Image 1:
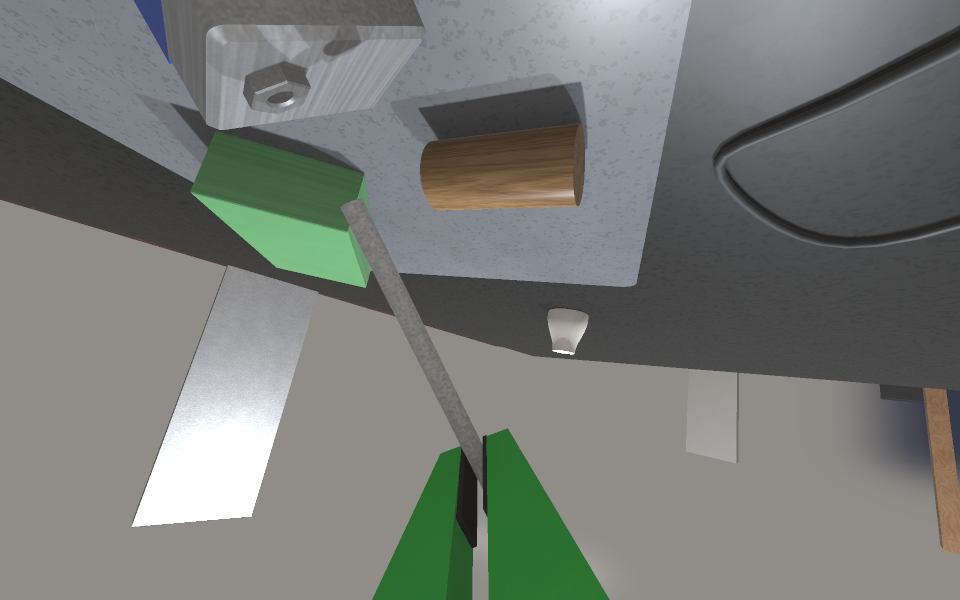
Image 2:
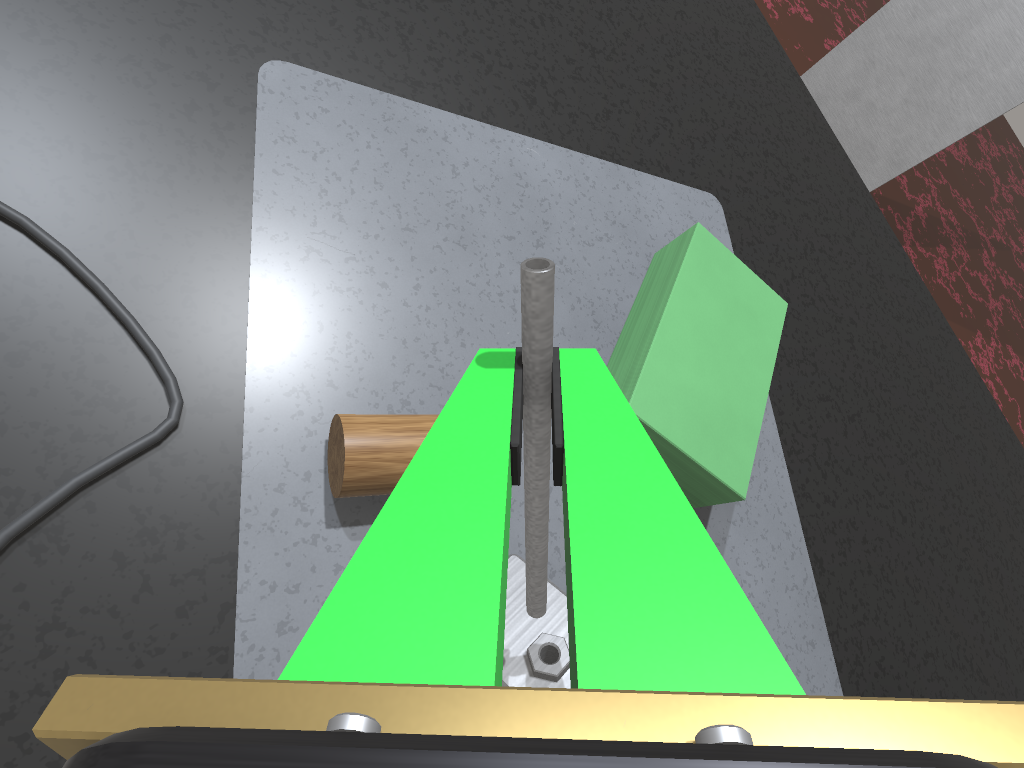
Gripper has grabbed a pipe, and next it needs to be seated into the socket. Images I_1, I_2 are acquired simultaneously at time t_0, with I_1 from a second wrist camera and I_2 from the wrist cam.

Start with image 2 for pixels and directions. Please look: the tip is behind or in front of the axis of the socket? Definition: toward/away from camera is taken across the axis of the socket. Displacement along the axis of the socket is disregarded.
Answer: In front

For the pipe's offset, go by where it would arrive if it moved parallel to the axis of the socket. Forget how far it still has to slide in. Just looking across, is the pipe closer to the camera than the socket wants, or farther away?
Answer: closer
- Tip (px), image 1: [351, 203]
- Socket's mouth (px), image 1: [282, 99]
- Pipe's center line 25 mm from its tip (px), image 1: [394, 289]
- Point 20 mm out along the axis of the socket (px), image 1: [321, 177]
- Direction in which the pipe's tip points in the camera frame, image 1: [-0.39, -0.89, -0.22]
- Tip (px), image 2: [536, 608]
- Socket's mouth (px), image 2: [549, 653]
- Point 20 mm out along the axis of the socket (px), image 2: [550, 621]
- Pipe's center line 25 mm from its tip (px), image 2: [536, 558]
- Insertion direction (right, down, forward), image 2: [0.03, 0.79, 0.61]
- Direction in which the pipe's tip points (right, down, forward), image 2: [0.03, 0.79, 0.61]
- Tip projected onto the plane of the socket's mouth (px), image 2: [536, 656]
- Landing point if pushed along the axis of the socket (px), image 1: [295, 90]

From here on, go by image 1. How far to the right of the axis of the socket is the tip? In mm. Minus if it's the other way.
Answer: +4

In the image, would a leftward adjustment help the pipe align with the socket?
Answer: Yes

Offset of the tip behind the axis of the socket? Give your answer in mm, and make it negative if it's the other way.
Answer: -2

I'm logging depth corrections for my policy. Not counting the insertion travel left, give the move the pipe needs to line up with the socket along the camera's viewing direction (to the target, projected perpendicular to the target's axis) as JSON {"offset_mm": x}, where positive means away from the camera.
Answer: {"offset_mm": 2}
